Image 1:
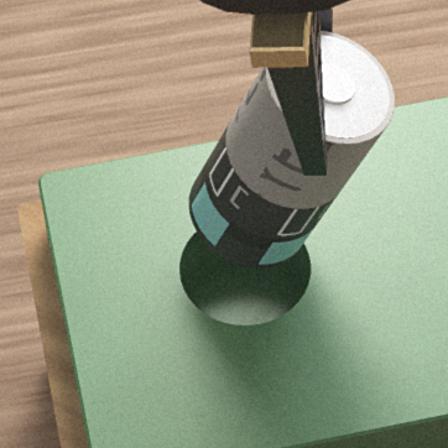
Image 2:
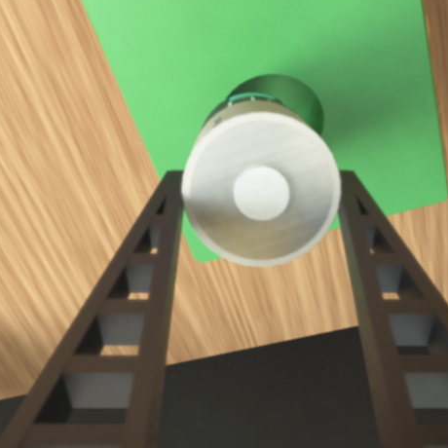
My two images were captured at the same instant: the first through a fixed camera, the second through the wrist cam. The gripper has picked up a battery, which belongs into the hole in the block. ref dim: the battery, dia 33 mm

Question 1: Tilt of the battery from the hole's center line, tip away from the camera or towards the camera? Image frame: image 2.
away

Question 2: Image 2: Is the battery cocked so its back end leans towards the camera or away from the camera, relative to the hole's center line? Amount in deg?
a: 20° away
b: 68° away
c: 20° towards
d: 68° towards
c

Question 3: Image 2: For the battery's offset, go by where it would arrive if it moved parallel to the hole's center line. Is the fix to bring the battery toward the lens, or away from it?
Away from the lens, 1.2 mm.

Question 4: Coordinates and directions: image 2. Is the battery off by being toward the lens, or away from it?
Toward the lens, 1.2 mm.

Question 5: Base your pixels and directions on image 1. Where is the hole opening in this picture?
(245, 267)

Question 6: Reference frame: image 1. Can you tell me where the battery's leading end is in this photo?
(247, 214)

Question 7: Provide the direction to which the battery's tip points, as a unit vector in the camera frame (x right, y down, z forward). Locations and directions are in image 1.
[-0.30, 0.53, 0.79]

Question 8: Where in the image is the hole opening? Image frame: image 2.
(271, 123)

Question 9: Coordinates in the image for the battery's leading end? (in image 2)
(252, 145)

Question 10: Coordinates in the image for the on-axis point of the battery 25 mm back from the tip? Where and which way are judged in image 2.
(255, 160)

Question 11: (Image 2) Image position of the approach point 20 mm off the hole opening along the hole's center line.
(276, 153)

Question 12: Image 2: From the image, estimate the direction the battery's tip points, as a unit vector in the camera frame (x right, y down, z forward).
[-0.02, -0.17, 0.98]

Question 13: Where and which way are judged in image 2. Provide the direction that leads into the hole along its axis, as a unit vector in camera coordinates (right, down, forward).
[-0.03, -0.50, 0.87]

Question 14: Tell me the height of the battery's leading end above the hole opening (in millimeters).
15.4

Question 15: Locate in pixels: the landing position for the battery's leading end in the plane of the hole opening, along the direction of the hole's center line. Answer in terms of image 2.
(249, 123)

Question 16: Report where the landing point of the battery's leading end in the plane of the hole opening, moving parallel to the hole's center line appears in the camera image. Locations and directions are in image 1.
(247, 245)
